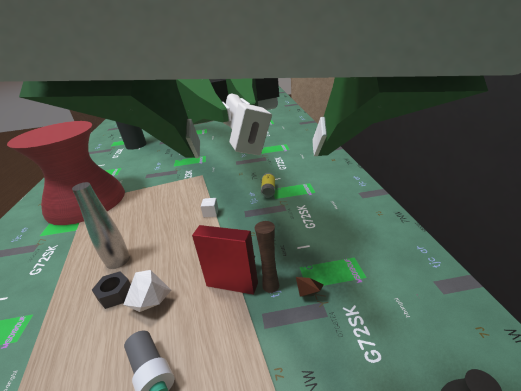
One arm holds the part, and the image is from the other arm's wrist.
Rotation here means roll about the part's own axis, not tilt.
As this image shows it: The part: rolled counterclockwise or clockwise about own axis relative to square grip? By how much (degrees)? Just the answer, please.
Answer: Clockwise, 23°
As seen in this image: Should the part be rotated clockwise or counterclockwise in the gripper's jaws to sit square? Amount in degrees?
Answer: Counterclockwise, 23°
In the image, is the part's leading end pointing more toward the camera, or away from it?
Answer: Toward
